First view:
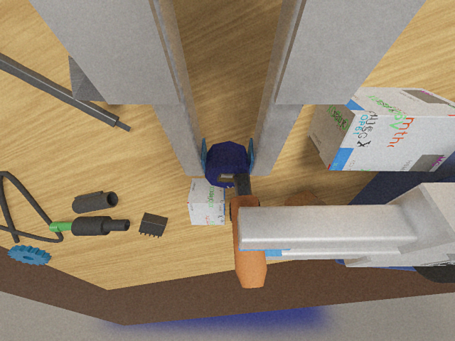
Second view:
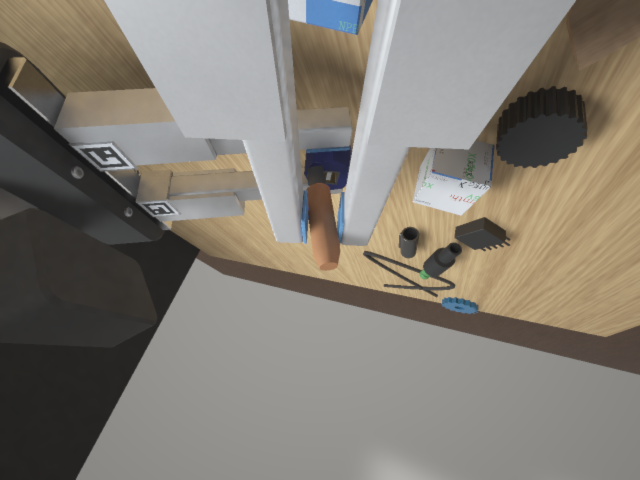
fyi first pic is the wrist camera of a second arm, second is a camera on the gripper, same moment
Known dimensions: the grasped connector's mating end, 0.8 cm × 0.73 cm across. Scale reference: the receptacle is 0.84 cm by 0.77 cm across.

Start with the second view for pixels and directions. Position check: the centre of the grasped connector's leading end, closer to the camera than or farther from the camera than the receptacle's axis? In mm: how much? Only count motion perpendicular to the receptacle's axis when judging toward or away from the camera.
7.6 mm closer

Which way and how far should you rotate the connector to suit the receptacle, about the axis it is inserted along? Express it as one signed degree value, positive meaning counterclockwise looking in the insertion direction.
-7°

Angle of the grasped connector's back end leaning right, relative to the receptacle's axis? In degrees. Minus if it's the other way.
+9

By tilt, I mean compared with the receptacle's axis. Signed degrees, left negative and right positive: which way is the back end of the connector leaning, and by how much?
+9°

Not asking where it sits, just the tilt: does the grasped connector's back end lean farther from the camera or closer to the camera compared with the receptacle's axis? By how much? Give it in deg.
3° closer

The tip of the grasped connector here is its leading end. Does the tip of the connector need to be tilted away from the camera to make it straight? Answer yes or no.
no

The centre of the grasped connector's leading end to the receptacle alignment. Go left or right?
right

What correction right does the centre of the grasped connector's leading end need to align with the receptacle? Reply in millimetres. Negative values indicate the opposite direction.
+7.0

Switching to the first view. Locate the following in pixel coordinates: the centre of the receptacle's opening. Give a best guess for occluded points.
[226, 178]

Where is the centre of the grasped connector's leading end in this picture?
[241, 175]

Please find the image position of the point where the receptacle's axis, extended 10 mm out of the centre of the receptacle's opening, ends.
[226, 194]

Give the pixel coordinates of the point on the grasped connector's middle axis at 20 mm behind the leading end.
[245, 214]

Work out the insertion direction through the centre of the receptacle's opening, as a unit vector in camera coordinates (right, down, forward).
[-0.01, -0.84, 0.55]

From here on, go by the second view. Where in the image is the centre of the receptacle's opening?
[328, 177]

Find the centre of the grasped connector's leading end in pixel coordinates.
[314, 171]

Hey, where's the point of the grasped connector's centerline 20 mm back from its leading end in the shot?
[319, 206]

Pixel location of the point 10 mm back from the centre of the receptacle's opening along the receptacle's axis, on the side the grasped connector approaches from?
[328, 194]

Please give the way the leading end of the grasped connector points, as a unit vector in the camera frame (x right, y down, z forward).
[-0.12, -0.88, 0.45]

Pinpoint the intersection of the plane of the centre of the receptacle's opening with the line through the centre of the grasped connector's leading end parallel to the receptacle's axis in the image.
[315, 166]

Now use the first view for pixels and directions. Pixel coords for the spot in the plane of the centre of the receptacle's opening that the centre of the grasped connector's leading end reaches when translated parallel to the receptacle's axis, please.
[241, 170]

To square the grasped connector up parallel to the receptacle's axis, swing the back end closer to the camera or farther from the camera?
closer

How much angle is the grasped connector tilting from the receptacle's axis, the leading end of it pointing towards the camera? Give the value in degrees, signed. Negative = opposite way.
+10

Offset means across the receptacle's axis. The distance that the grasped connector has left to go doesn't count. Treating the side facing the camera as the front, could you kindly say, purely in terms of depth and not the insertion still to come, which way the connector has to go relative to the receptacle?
Toward the back
